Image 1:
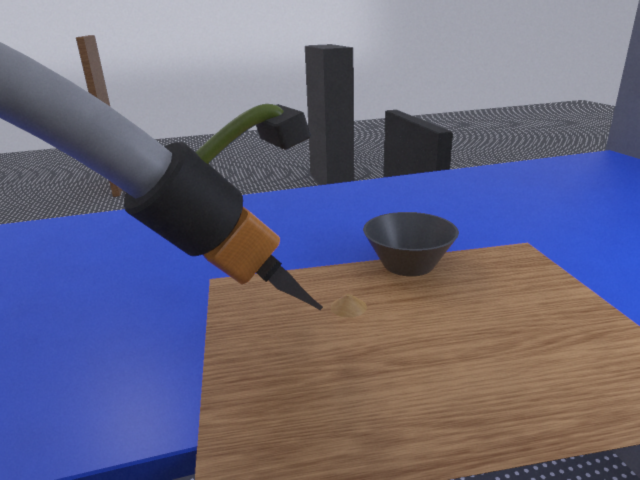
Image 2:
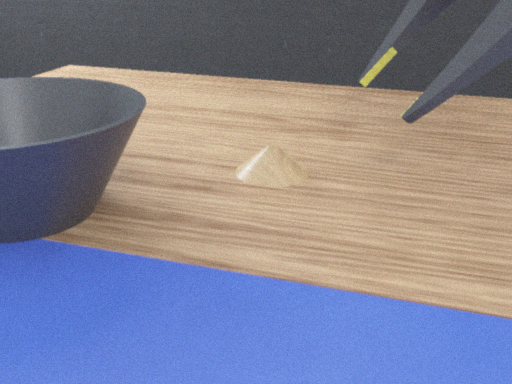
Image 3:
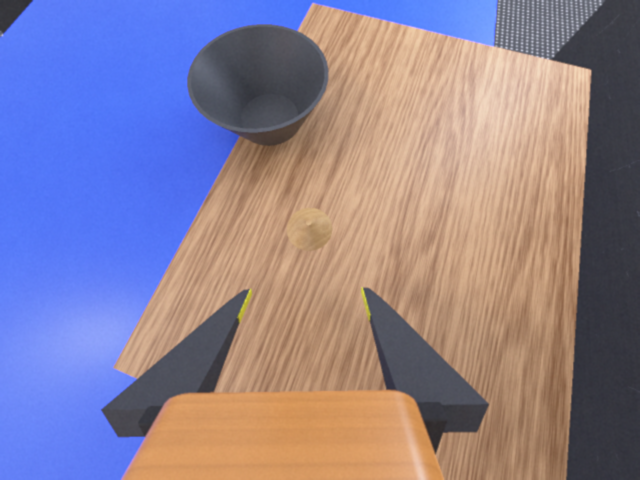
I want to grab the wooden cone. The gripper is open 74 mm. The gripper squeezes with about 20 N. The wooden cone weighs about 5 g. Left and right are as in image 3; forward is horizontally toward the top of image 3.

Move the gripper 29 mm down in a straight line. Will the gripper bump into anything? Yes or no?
No
